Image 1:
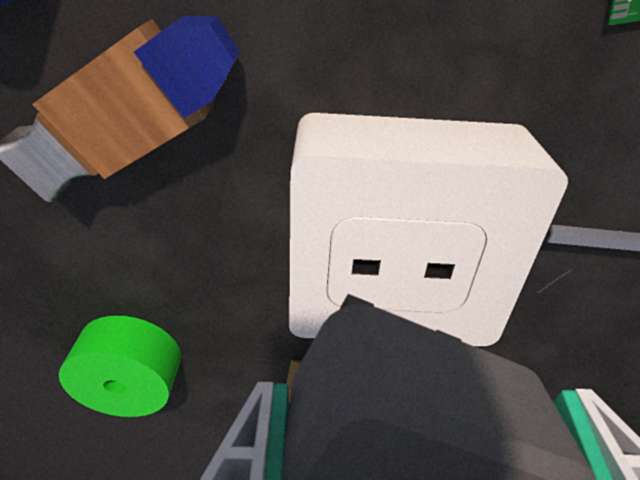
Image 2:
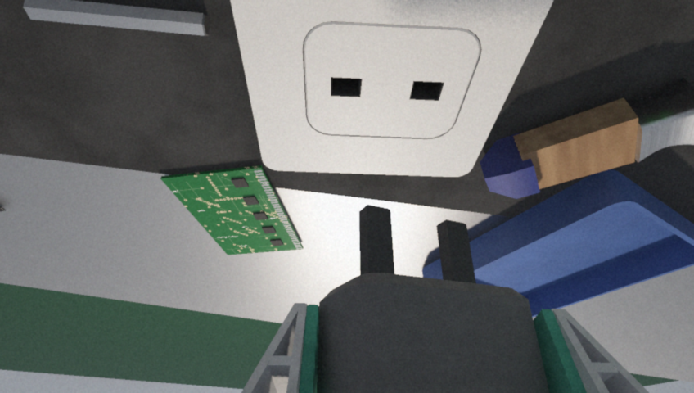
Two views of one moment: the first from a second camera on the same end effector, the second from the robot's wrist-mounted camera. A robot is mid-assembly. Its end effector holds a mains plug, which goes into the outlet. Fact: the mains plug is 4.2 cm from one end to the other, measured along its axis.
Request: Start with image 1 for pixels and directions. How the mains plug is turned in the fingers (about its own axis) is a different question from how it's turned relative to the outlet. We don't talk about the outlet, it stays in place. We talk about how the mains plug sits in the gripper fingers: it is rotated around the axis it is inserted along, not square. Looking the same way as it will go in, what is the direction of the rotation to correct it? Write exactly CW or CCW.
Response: CCW
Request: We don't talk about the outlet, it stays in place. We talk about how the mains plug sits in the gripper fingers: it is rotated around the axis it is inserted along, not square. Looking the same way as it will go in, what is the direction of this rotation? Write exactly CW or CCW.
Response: CW
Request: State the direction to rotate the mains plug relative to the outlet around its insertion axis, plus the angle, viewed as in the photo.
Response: counterclockwise, 21.3°
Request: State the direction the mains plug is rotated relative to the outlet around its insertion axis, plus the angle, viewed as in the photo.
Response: clockwise, 21.3°
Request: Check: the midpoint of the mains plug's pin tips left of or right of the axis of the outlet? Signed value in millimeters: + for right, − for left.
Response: -2.8
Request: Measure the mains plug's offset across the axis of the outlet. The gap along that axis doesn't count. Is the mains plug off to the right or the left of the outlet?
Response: It's off to the left.
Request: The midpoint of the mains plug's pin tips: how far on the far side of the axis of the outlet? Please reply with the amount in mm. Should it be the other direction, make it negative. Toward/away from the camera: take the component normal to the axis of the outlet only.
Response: -13.6
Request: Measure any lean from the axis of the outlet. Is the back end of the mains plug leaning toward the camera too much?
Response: Yes
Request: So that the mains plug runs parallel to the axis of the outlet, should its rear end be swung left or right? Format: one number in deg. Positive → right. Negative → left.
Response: -2.0
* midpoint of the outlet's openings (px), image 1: (402, 269)
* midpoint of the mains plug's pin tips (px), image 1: (401, 322)
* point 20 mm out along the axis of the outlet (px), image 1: (412, 318)
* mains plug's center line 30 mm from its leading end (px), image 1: (425, 432)
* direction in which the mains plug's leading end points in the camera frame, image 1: [0.03, -0.46, 0.89]
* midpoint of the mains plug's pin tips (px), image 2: (414, 216)
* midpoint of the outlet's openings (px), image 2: (386, 89)
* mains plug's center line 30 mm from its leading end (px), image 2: (427, 349)
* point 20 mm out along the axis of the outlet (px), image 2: (391, 140)
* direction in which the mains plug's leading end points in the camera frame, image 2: [0.00, -0.89, 0.45]
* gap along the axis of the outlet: 33.1 mm
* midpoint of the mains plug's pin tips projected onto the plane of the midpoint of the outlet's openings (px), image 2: (402, 124)
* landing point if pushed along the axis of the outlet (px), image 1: (386, 234)
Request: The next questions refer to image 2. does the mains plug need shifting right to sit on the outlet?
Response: no
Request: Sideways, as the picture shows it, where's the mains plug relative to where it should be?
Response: Too far right
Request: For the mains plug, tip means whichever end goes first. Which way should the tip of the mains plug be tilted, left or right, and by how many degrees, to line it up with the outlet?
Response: Left, 1.6 degrees
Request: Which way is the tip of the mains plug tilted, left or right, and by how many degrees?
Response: Right, 1.6 degrees
